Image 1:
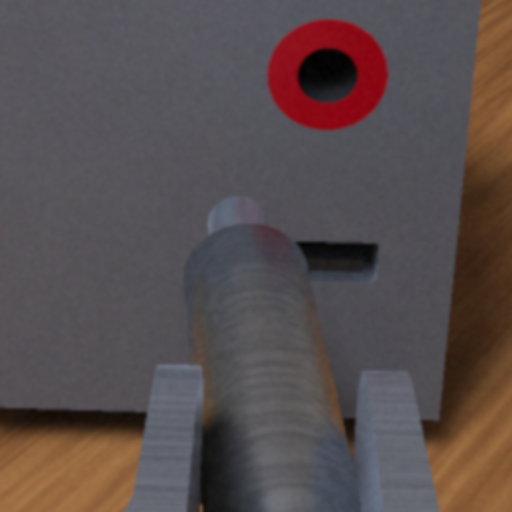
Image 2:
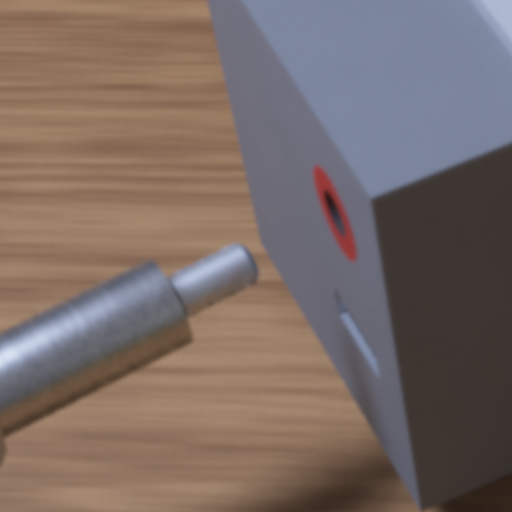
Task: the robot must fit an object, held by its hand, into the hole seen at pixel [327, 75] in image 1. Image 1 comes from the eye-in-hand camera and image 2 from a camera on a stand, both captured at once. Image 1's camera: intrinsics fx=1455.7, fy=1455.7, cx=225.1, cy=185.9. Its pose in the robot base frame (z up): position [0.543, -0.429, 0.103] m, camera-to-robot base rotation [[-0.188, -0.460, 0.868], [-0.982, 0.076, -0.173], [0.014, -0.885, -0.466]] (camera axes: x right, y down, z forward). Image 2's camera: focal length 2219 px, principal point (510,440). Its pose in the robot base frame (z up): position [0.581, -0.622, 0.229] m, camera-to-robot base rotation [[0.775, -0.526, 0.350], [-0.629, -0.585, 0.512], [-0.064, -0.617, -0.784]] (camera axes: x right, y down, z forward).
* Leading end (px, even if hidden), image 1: (236,217)
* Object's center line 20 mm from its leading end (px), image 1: (254,334)
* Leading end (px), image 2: (251,260)
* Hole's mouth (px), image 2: (335,213)
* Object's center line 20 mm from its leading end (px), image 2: (102,335)
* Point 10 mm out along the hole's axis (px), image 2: (255,245)
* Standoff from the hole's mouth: 8.9 mm
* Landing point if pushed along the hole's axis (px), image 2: (318,233)
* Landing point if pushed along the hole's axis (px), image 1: (238,174)
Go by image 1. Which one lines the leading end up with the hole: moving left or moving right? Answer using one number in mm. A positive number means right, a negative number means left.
8.9
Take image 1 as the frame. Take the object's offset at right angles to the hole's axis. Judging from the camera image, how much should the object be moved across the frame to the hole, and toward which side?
8.9 mm toward the right
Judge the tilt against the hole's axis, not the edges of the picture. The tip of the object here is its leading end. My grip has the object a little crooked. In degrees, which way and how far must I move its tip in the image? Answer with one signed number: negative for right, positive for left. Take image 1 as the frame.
-5.8°
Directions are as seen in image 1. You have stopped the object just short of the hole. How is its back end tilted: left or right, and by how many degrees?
Right, 5.8°
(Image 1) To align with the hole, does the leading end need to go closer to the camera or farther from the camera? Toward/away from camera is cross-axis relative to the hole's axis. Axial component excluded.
Closer
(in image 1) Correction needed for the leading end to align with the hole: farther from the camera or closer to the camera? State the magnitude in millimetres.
10.7 mm closer
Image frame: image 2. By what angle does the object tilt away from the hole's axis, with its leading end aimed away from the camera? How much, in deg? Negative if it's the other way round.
3.6
